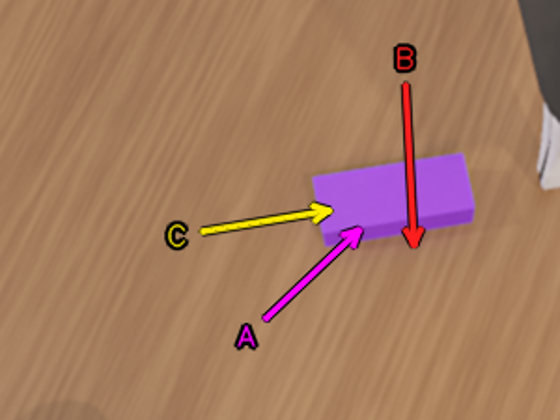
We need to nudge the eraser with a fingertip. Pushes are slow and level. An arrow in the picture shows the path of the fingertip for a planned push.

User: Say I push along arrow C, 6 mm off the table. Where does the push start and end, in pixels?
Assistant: From (202, 231) to (328, 210)

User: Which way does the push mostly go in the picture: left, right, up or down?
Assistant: right

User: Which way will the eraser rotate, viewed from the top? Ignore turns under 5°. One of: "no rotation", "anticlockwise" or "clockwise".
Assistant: no rotation
